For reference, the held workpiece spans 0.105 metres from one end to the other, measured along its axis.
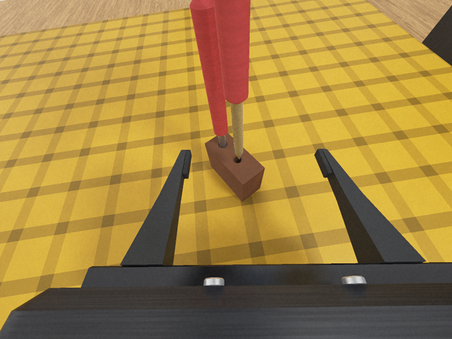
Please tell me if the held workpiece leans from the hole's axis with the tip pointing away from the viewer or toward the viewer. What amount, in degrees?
2 degrees toward
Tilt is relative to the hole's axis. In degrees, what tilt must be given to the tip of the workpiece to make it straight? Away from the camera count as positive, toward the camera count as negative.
+2°
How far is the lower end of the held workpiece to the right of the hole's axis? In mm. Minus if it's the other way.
1
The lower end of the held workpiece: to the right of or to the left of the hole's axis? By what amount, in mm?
1 mm right
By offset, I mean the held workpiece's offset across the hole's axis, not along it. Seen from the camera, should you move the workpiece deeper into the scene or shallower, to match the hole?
Deeper
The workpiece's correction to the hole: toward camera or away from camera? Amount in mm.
Away from camera, 8 mm.
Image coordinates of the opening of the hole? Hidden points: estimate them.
(237, 159)
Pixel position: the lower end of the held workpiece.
(239, 158)
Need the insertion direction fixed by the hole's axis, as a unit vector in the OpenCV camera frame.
[0.07, 0.48, 0.87]
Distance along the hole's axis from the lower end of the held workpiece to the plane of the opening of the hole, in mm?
12 mm
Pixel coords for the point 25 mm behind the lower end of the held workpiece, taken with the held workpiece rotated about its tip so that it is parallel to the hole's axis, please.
(238, 128)
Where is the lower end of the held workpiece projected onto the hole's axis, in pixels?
(237, 147)
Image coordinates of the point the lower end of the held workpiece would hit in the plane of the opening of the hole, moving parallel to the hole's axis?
(239, 169)
